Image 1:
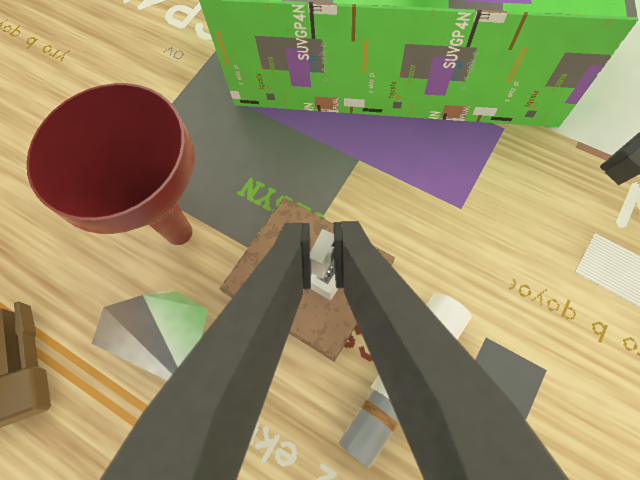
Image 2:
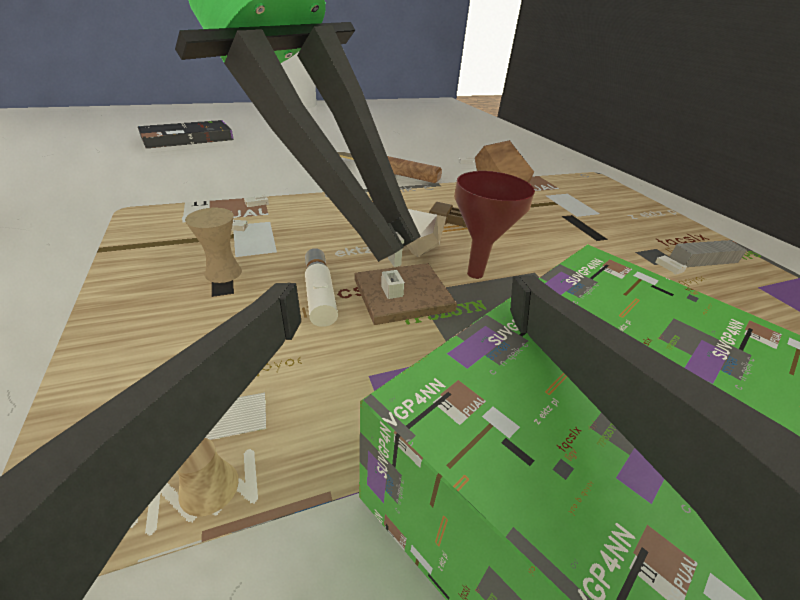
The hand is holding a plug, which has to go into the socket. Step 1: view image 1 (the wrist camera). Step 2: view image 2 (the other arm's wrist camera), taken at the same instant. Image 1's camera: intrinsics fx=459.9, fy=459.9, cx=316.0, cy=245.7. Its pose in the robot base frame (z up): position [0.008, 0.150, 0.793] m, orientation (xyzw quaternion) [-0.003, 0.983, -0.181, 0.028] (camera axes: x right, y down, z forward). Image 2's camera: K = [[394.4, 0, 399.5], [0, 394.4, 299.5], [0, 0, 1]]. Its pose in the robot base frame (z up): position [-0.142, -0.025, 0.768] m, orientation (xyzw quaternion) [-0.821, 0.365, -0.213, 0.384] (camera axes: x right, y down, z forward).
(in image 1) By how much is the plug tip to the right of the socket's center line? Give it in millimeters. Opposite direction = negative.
-1.9

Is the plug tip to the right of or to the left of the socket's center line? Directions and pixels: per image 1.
Left

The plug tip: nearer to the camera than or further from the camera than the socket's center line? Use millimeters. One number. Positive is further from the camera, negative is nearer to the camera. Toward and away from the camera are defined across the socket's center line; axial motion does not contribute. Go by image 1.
-0.8

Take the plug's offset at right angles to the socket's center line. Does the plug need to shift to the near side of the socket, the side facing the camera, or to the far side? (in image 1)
far

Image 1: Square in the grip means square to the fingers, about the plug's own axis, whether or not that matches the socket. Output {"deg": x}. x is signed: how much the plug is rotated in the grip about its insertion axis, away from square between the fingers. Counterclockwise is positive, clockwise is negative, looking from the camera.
{"deg": -28}

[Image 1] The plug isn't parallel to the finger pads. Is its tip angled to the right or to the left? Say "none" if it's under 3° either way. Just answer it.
none

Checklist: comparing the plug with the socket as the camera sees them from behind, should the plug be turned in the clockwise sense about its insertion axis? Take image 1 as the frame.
Yes

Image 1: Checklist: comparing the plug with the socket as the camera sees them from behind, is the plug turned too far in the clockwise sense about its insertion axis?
No

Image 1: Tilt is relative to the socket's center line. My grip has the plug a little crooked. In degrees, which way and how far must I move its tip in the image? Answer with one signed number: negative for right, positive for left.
-2°

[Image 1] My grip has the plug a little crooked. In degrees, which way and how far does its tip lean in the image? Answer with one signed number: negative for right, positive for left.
2°

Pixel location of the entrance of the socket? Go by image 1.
[328, 270]

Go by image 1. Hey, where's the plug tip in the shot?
[322, 265]

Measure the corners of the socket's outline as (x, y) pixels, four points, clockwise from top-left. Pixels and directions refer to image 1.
[329, 256], [341, 263], [327, 284], [316, 277]

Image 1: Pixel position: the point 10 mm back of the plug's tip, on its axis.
[322, 255]

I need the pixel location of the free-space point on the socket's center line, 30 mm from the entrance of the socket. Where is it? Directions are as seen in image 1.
[325, 240]

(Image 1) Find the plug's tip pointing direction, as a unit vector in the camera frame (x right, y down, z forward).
[0.02, 0.37, 0.93]

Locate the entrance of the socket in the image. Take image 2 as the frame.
[392, 277]

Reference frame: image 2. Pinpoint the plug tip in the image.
[394, 262]

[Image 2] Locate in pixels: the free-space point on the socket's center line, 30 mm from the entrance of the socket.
[396, 233]

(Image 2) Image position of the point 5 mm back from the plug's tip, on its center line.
[394, 255]

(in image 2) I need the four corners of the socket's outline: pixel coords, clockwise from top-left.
[386, 273], [394, 272], [399, 281], [391, 282]

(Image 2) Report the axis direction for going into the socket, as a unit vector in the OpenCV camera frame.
[-0.07, 0.79, 0.61]

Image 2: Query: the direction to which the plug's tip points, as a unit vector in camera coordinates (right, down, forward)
[-0.06, 0.77, 0.64]

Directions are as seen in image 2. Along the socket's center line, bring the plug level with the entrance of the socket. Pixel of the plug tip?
[393, 275]

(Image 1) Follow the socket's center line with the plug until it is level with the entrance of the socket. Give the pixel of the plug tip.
[323, 273]

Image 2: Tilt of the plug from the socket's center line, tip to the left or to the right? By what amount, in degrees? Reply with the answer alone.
1° right
